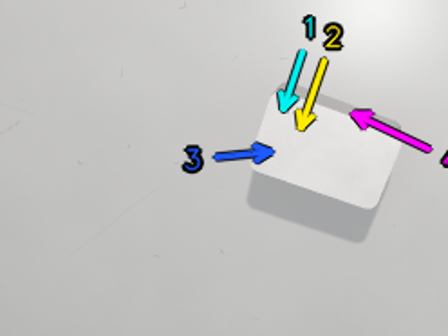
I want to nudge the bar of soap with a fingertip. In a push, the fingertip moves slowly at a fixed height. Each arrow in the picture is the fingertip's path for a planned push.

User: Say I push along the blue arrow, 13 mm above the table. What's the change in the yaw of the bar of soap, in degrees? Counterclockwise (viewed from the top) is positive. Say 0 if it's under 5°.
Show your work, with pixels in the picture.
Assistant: The push goes from (216, 157) to (270, 151).
In the picture, it goes mostly right.
The center of mass is at (327, 145).
The push's line passes through the center of mass.
Pushing right, through the center of mass, slides it with almost no turn.
Answer: 0
